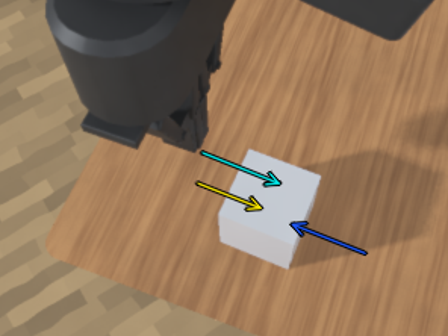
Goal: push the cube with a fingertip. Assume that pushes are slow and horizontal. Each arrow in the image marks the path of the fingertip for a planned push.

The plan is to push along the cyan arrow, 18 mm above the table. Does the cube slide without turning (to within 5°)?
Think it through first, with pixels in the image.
The push goes from [202, 152] to [278, 183].
In the image, it goes mostly right.
The center of mass is at [268, 210].
The push's line passes above the center of mass.
Pushing right, above the center of mass, turns it clockwise.
Answer: No.
